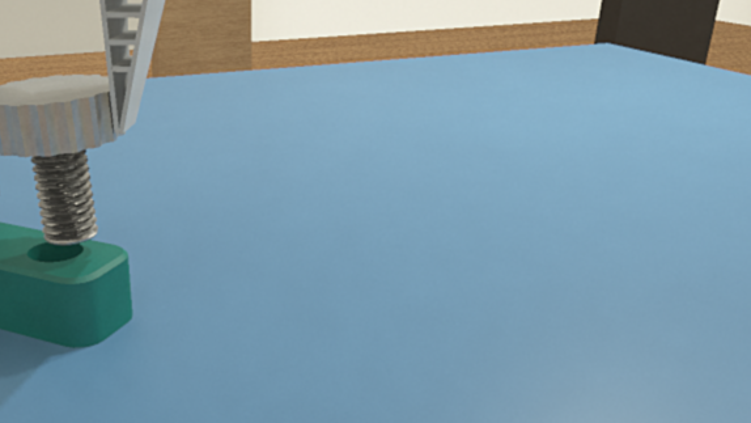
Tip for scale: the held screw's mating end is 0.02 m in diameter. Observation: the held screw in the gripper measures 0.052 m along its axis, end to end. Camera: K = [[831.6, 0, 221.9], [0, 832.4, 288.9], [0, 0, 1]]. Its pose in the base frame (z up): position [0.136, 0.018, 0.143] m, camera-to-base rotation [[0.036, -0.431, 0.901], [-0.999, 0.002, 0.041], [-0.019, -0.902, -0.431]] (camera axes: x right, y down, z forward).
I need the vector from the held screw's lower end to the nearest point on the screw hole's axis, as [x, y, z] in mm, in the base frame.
[1.0, 6.7, 0.0]
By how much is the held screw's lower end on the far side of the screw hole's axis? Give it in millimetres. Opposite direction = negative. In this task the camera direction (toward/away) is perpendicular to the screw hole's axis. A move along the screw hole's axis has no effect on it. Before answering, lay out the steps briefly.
Lower end at [71, 235], screw hole at [55, 251]
Gap along the axis ≈ 6.5 mm
Pushed straight in, it lands at [73, 252]
Its miss has a component of 2.8 px towards the camera
Scale that way ≈ 1.05 px/mm
Offset = 2.8 / 1.05 = 2.7 mm
=> -2.7
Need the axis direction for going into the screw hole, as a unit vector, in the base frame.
[0.00, 0.00, -1.00]
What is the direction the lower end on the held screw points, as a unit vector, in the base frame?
[0.00, -0.05, -1.00]
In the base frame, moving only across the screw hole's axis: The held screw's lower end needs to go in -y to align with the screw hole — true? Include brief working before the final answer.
Move right ≈ -6.2 mm, along [0.24, -0.97, 0.00]
Move away from the camera ≈ 2.6 mm, along [0.97, 0.24, 0.00]
y: -6.2 × -0.97 + 2.6 × 0.24 = 6.6 mm
=> No
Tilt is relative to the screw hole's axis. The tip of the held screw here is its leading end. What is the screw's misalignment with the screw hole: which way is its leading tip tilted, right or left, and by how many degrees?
Right, 3 degrees
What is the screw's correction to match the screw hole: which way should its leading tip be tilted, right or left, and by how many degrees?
Left, 3 degrees
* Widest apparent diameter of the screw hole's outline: 57 px
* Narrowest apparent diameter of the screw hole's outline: 21 px
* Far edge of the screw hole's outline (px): [54, 240]
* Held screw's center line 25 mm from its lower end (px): [60, 168]
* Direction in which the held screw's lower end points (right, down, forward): [0.07, 0.90, 0.43]
